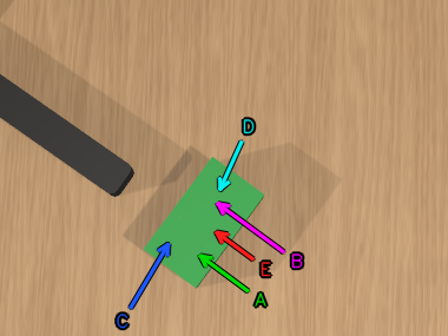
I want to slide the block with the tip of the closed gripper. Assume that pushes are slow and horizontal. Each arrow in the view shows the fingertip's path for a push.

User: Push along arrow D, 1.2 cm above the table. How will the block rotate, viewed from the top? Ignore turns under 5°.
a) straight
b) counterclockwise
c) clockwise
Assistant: a
